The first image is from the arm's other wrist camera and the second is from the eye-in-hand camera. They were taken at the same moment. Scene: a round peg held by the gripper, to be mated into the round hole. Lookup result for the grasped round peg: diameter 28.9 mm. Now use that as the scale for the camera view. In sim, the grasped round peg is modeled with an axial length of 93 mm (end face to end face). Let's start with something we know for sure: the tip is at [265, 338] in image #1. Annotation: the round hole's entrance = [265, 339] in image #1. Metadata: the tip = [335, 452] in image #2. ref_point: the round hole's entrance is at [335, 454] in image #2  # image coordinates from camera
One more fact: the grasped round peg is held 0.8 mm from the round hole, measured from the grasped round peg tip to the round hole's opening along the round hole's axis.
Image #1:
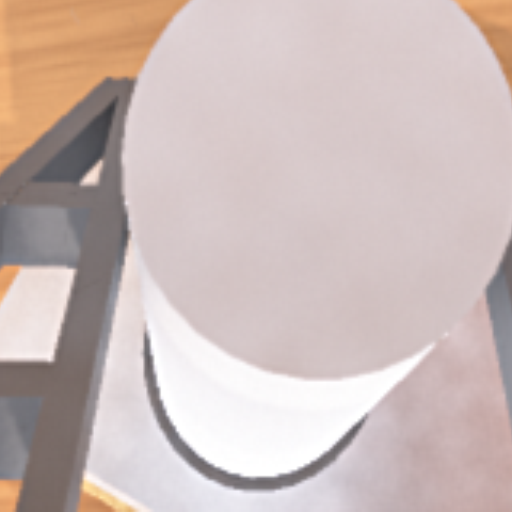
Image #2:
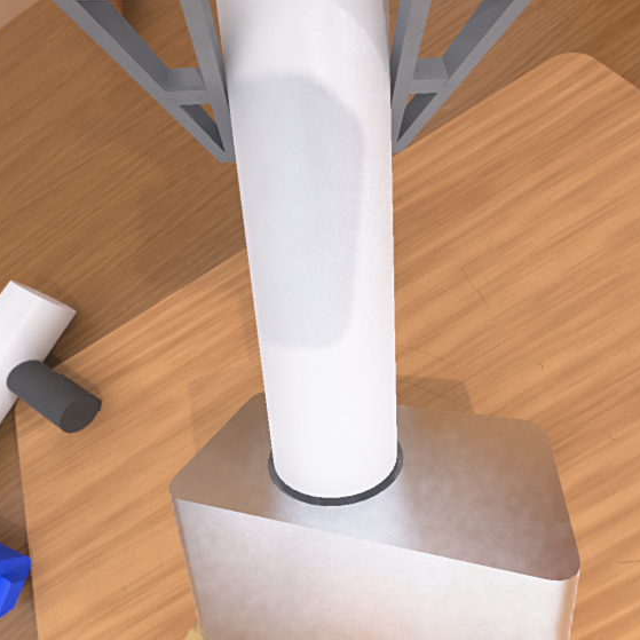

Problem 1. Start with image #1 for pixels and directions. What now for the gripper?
It's lined up and straight, so guide it straight in.
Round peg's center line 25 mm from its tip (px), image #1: [275, 305]
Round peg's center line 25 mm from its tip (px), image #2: [328, 355]
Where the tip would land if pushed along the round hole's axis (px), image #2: [335, 454]
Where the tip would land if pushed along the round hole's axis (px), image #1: [265, 339]
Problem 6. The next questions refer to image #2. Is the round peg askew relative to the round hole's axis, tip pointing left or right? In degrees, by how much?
0°
